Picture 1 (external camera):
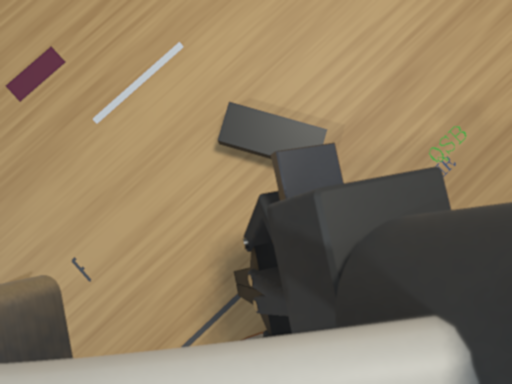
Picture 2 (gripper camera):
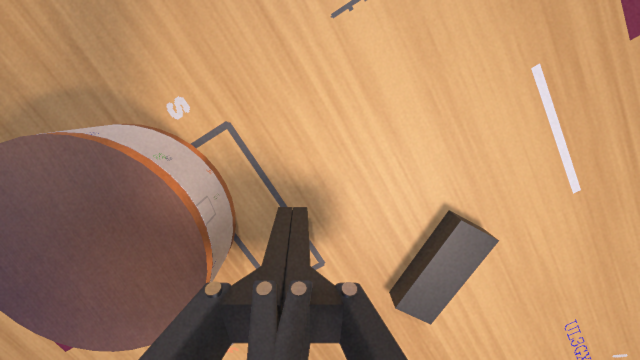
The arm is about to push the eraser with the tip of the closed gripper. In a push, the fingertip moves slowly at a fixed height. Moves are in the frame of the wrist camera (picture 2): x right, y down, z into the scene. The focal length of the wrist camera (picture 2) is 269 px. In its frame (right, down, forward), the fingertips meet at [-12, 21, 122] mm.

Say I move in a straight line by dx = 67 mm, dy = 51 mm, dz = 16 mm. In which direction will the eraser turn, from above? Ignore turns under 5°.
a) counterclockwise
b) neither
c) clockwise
a
